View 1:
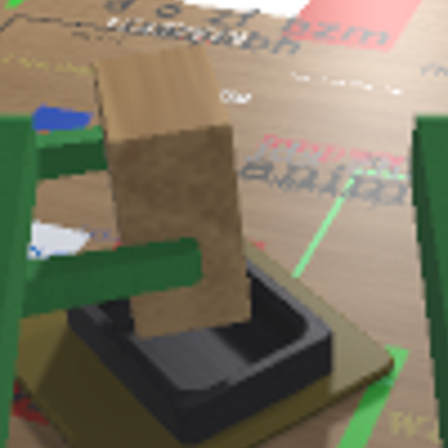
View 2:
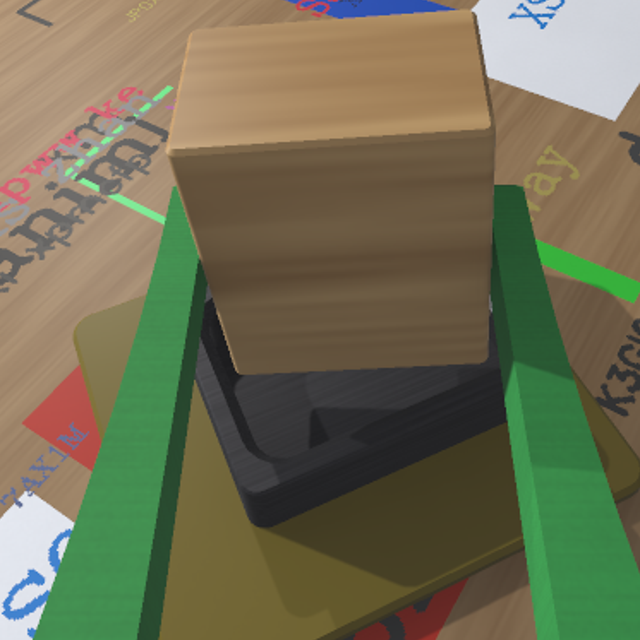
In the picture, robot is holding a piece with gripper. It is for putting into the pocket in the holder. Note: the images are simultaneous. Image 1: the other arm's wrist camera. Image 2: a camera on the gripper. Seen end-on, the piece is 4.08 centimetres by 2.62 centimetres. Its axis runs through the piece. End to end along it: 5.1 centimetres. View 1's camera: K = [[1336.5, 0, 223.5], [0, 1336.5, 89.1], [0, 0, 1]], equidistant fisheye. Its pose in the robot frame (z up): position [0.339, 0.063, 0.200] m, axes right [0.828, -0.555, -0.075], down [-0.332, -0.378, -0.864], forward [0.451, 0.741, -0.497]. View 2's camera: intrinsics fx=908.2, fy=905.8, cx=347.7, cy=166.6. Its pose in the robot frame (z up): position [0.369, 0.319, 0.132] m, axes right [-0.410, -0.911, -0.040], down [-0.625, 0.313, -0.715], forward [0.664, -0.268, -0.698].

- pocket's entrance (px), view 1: x=192, y=307
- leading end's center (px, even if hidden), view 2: x=360, y=305
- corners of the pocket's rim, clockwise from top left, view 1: x=83, y=285, x=196, y=235, x=308, y=329, x=187, y=390
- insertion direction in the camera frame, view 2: [0.04, 0.72, 0.70]
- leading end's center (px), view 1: x=182, y=280
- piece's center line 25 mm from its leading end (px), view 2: x=347, y=206
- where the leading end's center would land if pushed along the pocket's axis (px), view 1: x=186, y=310
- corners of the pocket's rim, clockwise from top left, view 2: x=200, y=308, x=433, y=222, x=524, y=350, x=264, y=461
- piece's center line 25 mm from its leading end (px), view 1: x=170, y=190
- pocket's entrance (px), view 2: x=358, y=329
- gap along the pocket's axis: 9 mm
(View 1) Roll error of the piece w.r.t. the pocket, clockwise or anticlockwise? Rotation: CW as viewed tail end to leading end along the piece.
clockwise
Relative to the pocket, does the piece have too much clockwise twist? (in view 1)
Yes.
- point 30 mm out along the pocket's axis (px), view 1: x=180, y=205
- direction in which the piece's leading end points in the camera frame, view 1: [0.09, 0.89, 0.46]
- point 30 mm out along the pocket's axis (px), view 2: x=351, y=215
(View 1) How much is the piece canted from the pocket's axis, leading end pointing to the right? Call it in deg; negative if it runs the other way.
0.7
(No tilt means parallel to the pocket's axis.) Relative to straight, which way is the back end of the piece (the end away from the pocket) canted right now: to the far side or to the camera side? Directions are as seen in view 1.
Far side
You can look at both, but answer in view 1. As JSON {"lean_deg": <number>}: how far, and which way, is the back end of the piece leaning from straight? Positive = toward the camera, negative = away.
{"lean_deg": -2.7}
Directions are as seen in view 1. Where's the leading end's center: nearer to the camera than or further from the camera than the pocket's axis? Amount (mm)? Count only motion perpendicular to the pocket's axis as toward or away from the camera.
1 mm nearer
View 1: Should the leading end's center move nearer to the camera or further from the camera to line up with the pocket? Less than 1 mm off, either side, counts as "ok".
ok
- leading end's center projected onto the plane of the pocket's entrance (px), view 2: x=361, y=336
